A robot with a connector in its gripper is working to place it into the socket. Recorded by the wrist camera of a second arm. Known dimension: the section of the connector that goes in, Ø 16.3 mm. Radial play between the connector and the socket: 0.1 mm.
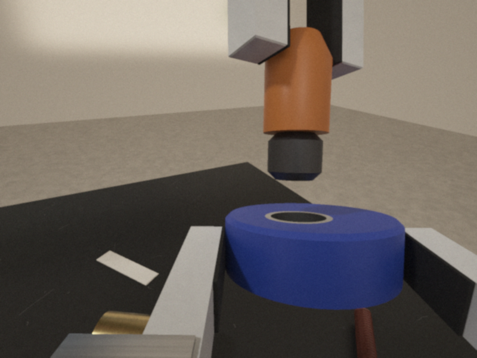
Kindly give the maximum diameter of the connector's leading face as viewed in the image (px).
38 px

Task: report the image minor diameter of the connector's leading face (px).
3 px

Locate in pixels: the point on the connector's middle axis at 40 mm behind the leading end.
(298, 43)

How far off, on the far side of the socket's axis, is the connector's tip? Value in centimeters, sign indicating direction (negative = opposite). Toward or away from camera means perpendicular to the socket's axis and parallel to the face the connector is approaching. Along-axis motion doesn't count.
0.08

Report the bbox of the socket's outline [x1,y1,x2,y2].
[270, 212, 326, 222]

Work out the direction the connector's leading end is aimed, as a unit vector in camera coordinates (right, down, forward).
[-0.02, 1.00, 0.09]

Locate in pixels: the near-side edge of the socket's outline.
(298, 222)

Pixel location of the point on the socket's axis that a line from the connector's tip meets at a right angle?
(298, 179)

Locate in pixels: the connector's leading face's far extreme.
(293, 178)

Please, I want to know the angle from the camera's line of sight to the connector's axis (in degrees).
86°

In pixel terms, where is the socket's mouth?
(298, 216)

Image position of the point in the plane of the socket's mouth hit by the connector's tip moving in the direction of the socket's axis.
(293, 216)

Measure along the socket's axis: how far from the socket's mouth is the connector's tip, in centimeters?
1.13 cm

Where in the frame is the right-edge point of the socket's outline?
(326, 218)
